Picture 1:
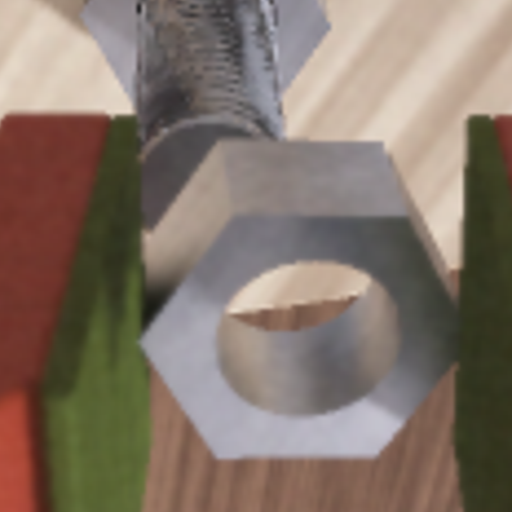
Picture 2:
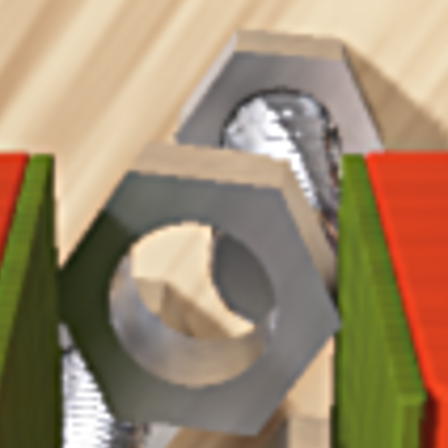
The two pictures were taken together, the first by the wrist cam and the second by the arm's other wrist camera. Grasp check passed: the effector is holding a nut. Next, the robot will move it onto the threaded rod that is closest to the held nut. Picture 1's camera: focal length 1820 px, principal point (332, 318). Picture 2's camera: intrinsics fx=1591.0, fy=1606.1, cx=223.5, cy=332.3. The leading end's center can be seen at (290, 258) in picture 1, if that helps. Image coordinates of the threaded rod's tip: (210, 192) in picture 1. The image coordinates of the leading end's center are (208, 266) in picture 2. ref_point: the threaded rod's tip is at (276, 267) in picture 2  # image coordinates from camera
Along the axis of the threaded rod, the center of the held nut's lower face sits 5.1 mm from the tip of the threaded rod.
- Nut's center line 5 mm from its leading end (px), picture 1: (300, 306)
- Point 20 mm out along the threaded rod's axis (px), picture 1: (215, 365)
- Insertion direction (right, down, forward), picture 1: [-0.07, -0.50, 0.86]
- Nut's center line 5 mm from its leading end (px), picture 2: (199, 289)
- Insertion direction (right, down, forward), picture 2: [0.04, -0.40, 0.92]
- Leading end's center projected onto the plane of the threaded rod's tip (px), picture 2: (212, 239)
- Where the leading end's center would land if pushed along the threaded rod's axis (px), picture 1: (286, 218)
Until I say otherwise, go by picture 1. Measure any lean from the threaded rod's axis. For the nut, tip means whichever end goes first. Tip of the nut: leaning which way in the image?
Left
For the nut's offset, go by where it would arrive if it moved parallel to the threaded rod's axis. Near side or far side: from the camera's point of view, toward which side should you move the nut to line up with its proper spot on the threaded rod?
Near side
